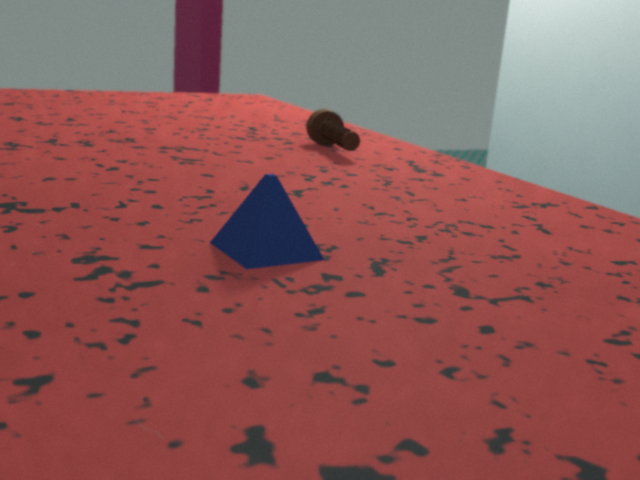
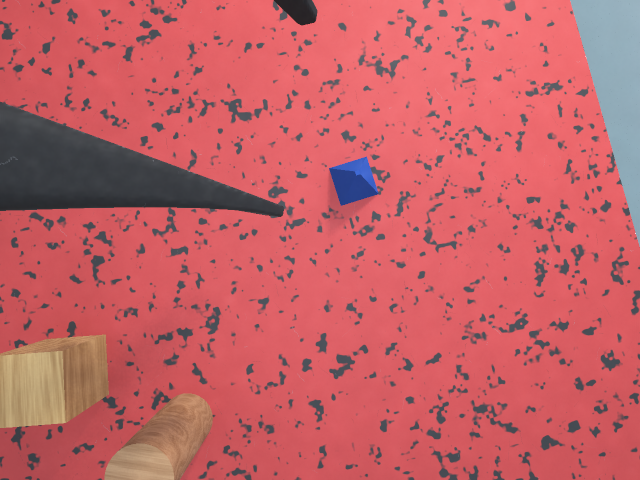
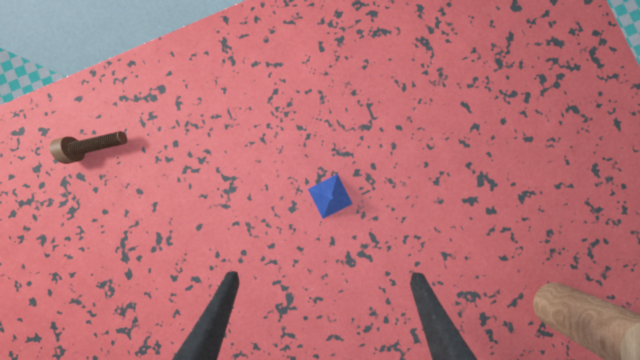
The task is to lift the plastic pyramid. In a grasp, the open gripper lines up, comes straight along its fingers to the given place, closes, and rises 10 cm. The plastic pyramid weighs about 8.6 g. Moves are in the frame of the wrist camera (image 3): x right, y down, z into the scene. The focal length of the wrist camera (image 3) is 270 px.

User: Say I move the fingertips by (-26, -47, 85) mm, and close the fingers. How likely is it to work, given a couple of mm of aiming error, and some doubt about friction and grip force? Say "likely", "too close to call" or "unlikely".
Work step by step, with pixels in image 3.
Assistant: Open fingertips: (238, 184) and (345, 184)
Their height above the table: 18 mm
Way in: clear.
The fingers overlap it by 15 mm from their tips.
They only catch its edge, so the first finger pushes it aside.
Answer: unlikely

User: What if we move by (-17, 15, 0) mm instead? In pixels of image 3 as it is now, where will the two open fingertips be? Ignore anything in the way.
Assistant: (206, 306) and (378, 307)

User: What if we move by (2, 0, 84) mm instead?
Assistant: (271, 241) and (379, 241)
